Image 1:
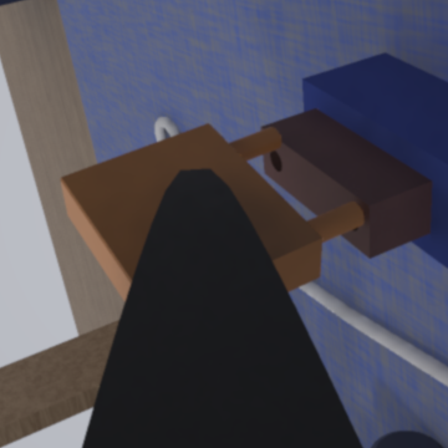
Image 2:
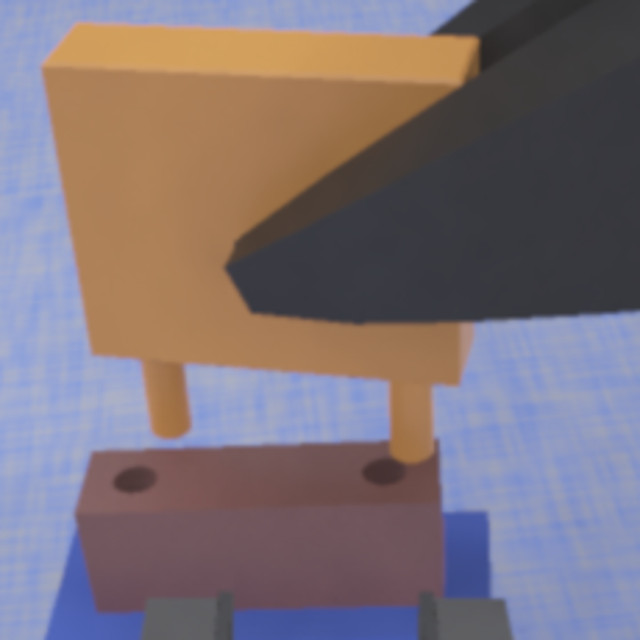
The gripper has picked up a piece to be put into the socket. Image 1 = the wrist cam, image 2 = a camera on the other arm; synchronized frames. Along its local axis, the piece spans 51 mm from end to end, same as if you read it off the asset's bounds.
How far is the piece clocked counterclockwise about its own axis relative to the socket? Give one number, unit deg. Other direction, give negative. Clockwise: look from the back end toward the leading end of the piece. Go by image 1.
-9.7
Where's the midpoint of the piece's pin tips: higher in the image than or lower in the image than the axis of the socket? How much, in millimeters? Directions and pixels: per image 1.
2.9 mm higher
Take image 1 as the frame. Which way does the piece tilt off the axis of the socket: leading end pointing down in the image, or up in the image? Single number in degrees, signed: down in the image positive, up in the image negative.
-2.1
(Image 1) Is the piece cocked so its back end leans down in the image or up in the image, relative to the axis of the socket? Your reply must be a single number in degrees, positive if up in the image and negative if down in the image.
-2.1
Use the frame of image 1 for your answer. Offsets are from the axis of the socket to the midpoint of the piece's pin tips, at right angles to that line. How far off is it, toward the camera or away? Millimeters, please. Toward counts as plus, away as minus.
+6.3 mm
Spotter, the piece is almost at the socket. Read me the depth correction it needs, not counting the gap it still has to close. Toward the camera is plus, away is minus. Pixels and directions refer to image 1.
-6.3 mm
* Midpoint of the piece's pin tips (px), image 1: (315, 172)
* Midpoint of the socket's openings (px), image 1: (311, 187)
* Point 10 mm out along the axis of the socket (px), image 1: (273, 201)
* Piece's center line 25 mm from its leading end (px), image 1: (217, 213)
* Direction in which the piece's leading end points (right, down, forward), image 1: [0.87, -0.35, 0.36]
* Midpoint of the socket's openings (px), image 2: (259, 475)
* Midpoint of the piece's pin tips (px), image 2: (289, 441)
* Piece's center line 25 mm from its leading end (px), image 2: (275, 266)
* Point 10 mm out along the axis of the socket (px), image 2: (250, 408)
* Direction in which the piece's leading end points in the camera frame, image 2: [0.06, 0.74, 0.67]
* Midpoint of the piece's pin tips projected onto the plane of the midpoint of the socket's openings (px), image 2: (290, 446)
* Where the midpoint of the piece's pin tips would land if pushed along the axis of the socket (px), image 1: (318, 171)
